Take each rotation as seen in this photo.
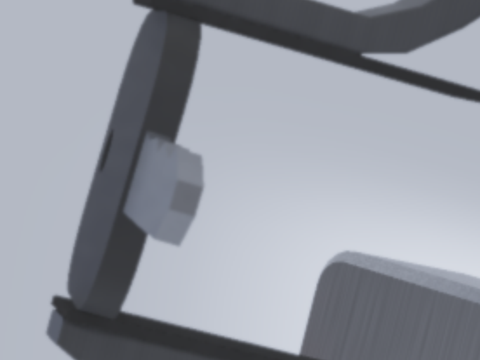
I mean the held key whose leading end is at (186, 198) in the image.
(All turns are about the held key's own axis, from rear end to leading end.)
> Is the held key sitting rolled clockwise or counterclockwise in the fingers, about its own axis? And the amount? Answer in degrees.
1° clockwise
